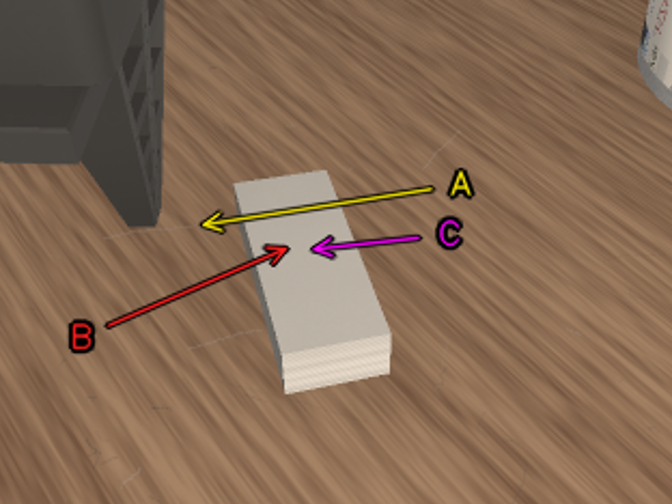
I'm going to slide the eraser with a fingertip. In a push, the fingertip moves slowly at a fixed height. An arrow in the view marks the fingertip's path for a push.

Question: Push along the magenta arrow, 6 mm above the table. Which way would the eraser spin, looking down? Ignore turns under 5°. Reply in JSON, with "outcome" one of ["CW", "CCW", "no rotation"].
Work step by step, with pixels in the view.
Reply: The push goes from (418, 237) to (314, 249).
In the view, it goes mostly left.
The center of mass is at (307, 273).
The push's line passes above the center of mass.
Pushing left, above the center of mass, turns it counterclockwise.
Answer: {"outcome": "CCW"}
